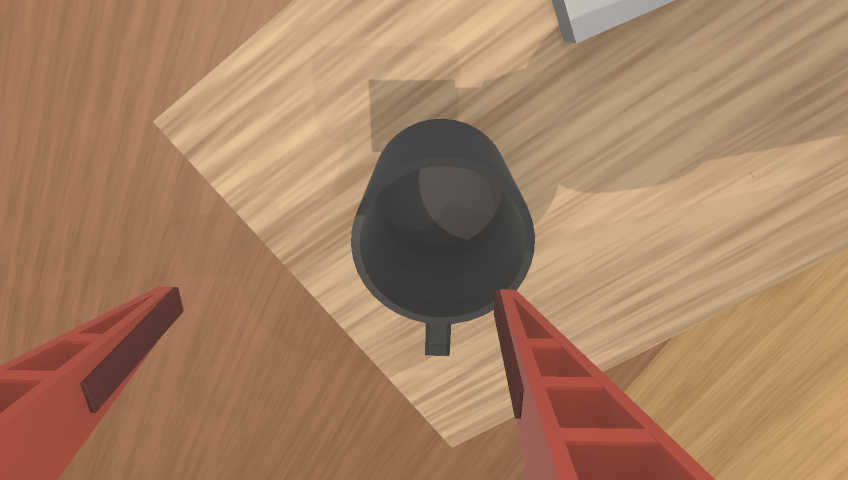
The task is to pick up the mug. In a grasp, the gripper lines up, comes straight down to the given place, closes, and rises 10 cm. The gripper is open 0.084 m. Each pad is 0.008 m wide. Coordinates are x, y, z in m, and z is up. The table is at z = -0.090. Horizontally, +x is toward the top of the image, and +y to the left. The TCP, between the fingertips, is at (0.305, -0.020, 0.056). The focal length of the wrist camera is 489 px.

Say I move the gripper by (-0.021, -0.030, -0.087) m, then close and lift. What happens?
It's held firmly, and lifts cleanly.

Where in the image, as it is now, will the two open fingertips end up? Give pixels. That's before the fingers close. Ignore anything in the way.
(349, 240) and (537, 241)

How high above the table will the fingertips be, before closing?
0.058 m
